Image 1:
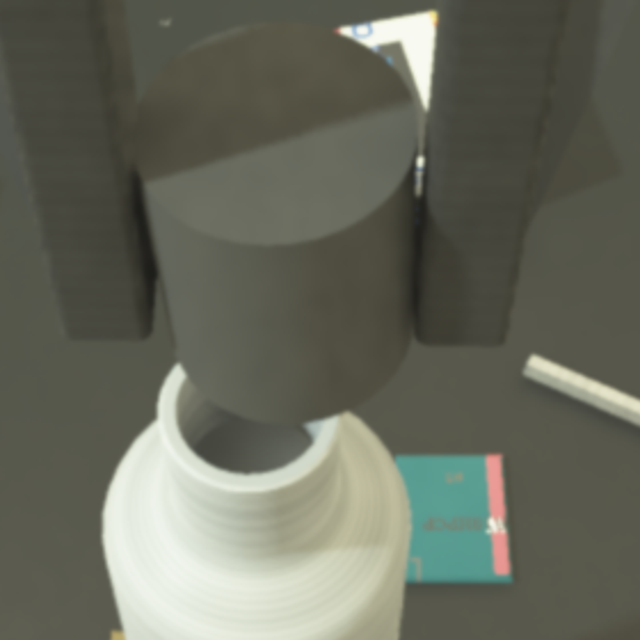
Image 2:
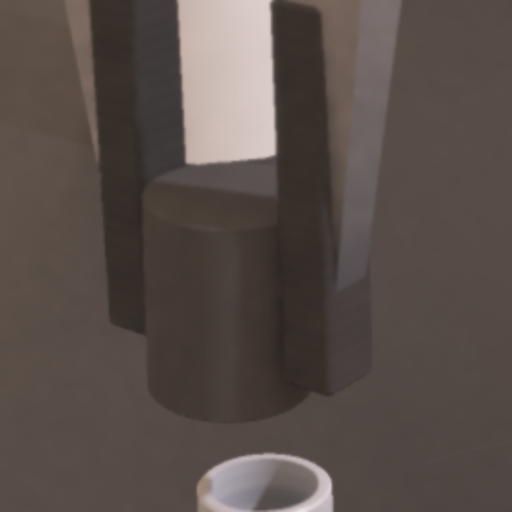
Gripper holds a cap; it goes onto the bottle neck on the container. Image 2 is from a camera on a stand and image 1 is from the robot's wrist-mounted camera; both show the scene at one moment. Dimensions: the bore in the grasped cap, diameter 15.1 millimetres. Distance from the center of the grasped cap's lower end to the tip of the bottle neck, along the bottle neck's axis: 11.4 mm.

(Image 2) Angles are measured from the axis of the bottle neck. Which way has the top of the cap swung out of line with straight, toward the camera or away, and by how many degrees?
Toward the camera, 2°

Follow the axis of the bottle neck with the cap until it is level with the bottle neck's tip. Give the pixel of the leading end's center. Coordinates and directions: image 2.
[235, 479]

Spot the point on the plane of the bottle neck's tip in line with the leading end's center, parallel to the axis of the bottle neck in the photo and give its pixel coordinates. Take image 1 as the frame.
[293, 398]

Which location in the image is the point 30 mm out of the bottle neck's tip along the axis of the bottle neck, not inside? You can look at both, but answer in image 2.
[253, 227]

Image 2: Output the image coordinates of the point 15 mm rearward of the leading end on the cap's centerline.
[229, 255]

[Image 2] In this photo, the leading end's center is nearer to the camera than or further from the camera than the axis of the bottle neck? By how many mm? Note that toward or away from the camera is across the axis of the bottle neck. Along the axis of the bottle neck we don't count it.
1.6 mm further

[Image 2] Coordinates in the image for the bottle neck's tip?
[264, 484]

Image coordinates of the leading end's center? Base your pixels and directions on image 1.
[291, 320]

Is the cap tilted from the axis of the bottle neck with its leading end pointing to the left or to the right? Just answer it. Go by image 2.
Left

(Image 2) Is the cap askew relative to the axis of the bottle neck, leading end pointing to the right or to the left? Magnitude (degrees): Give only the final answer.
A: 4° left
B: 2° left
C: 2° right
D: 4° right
B

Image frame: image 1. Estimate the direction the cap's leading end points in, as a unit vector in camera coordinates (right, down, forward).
[0.06, 0.54, 0.84]

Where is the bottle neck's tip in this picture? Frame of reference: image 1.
[250, 407]

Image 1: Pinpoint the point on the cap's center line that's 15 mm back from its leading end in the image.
[280, 195]

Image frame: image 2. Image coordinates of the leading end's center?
[230, 384]

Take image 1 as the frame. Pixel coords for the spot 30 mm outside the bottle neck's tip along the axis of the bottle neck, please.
[235, 171]
